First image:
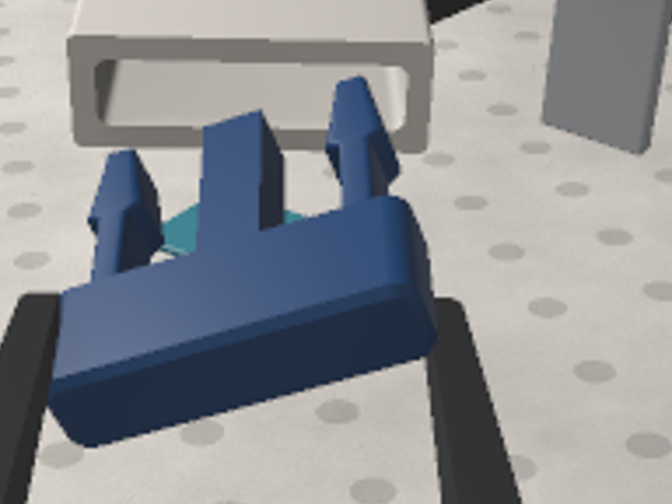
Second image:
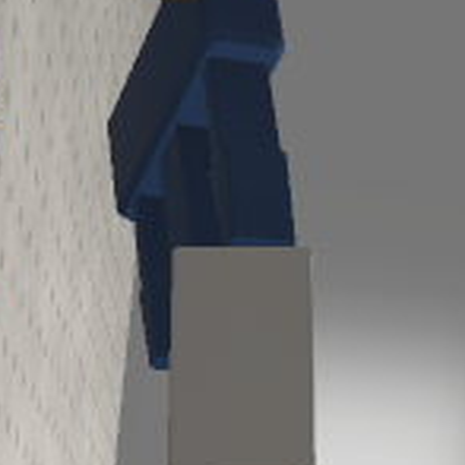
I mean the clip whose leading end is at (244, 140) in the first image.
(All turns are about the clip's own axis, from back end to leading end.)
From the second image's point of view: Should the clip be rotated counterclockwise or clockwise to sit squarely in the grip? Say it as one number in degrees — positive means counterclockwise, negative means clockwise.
22
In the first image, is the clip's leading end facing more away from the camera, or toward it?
away
